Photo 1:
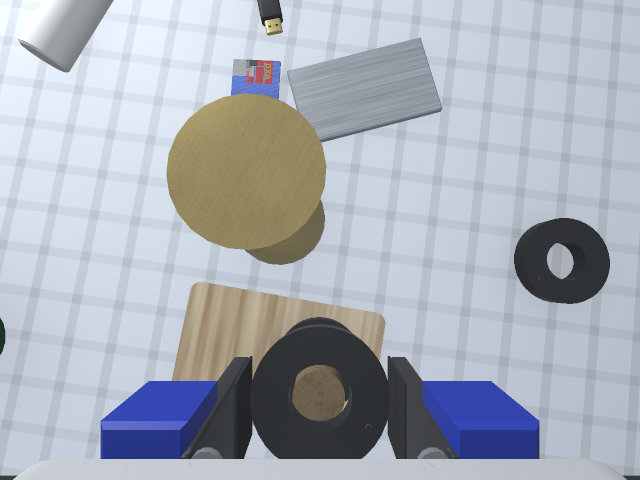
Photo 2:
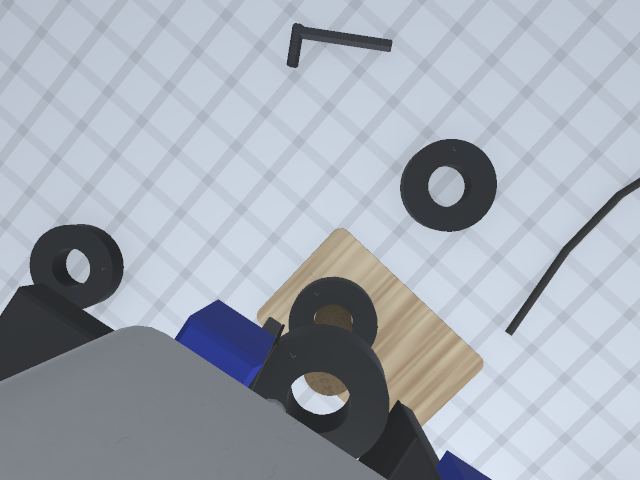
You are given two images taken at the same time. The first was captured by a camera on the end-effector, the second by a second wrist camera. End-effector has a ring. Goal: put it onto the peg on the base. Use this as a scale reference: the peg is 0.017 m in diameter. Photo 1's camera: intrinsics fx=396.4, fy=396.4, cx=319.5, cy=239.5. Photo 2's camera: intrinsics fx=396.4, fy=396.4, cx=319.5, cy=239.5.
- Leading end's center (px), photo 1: [320, 389]
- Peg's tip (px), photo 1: [318, 397]
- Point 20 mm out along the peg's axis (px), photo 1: [318, 419]
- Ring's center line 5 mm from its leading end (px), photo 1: [320, 394]
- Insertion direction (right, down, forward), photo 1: [0.00, 0.10, 1.00]
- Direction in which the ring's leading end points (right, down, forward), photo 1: [0.00, 0.13, 0.99]
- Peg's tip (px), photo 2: [329, 370]
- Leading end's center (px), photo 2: [321, 386]
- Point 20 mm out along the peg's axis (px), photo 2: [327, 400]
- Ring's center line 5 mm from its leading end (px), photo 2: [319, 394]
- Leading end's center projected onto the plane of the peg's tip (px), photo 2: [321, 379]
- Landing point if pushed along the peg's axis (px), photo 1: [320, 385]
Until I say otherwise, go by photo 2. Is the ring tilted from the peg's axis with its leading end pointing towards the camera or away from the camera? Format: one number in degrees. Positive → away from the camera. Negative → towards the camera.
-2
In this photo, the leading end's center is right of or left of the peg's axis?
Left
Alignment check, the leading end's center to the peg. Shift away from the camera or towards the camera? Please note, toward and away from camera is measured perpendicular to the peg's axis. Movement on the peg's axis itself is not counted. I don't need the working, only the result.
Towards
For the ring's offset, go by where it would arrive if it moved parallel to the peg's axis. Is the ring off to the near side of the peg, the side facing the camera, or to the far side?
far
